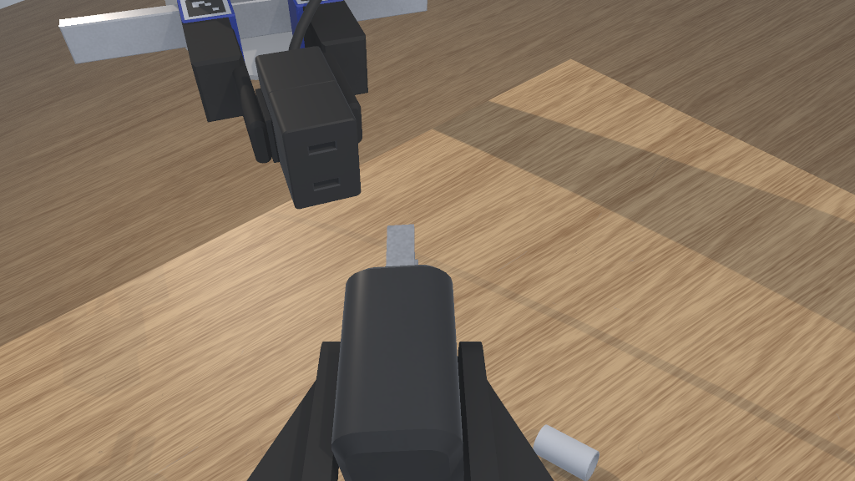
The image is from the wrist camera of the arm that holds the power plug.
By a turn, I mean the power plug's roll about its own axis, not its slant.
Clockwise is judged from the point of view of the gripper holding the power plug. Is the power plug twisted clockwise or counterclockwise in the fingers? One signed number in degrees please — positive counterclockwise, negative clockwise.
6
